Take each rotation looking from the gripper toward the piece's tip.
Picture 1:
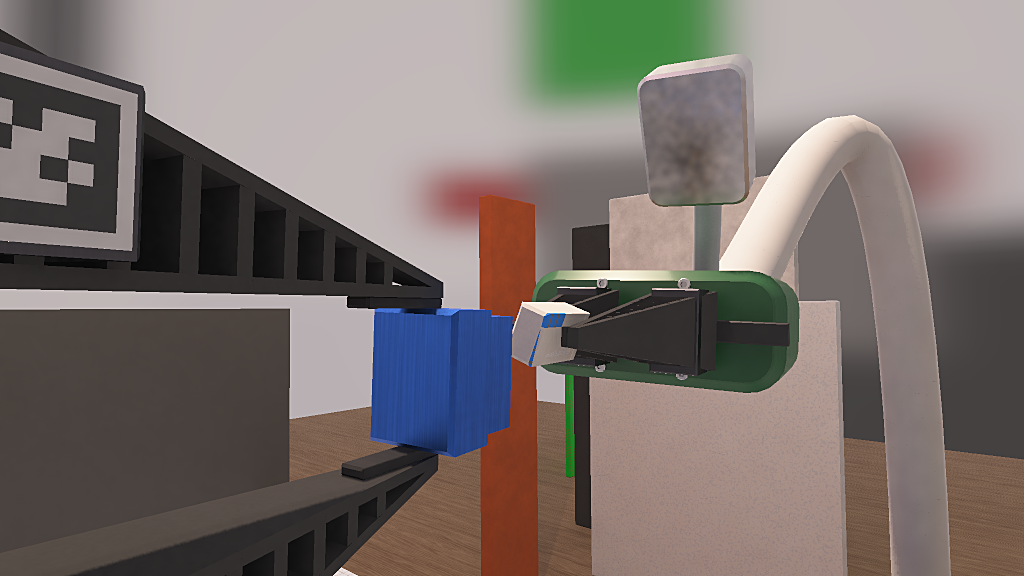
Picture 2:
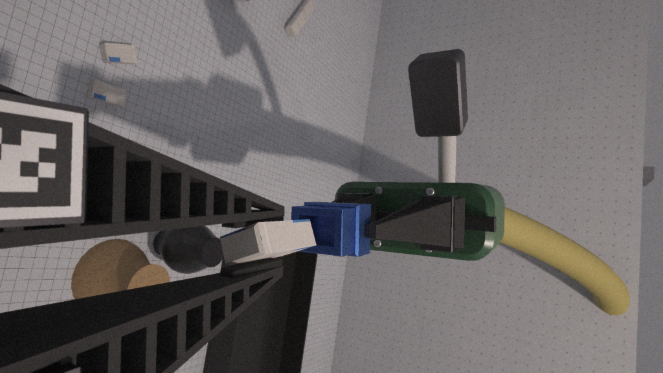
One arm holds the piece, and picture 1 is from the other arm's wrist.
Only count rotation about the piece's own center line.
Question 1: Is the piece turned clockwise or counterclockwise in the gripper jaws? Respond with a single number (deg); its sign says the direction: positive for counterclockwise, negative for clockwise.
20

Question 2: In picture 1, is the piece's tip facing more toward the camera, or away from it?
toward

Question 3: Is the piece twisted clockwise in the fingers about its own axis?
no
